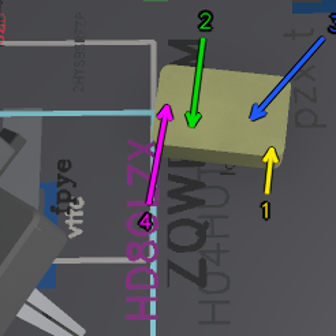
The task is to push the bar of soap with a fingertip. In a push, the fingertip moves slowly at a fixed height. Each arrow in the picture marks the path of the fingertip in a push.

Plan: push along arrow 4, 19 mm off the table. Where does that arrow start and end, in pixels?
From (149, 202) to (166, 107)

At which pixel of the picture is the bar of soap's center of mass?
(221, 117)

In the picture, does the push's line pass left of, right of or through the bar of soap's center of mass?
Left of it

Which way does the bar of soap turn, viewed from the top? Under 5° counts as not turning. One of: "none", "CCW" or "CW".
CW
